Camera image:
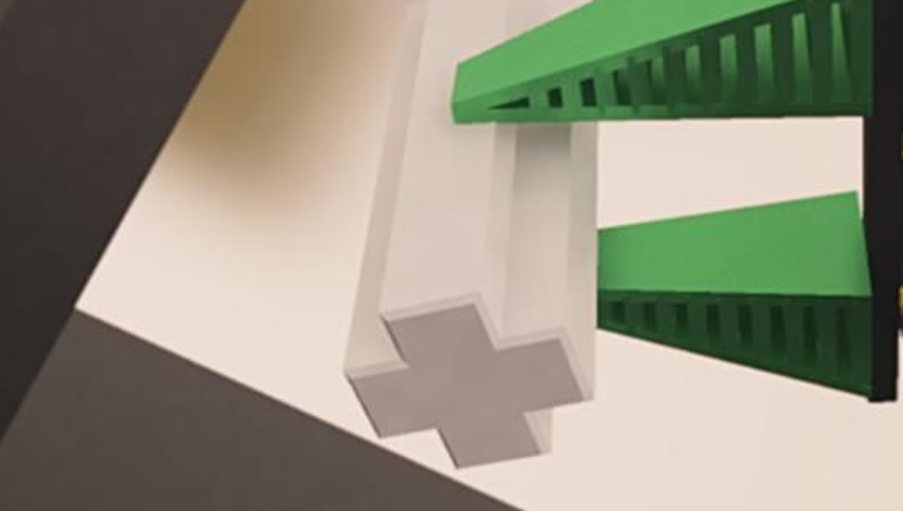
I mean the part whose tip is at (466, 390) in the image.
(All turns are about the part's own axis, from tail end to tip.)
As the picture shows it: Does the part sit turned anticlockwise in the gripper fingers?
Yes
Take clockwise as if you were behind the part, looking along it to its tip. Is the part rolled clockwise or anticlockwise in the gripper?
Clockwise
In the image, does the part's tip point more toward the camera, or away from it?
Toward
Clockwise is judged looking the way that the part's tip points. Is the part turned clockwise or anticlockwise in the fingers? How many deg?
9.9° clockwise
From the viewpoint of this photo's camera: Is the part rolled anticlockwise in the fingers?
Yes
